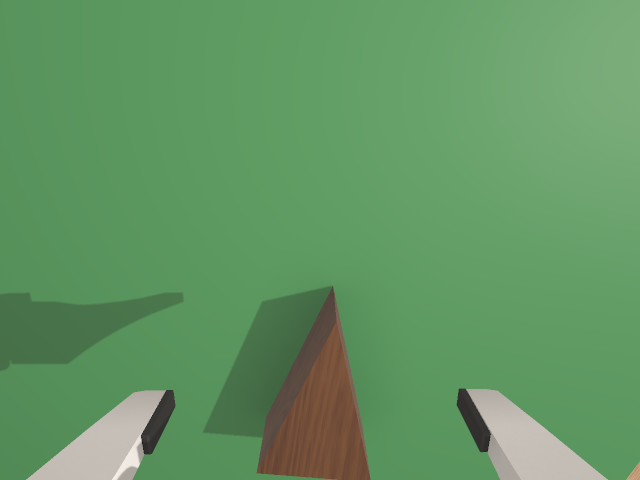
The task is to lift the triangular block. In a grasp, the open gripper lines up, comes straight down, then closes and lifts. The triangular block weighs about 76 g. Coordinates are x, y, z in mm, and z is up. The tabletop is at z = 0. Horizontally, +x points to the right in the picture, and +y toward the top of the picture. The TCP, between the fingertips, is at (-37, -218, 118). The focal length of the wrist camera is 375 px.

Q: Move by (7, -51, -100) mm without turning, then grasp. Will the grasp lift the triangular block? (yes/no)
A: yes
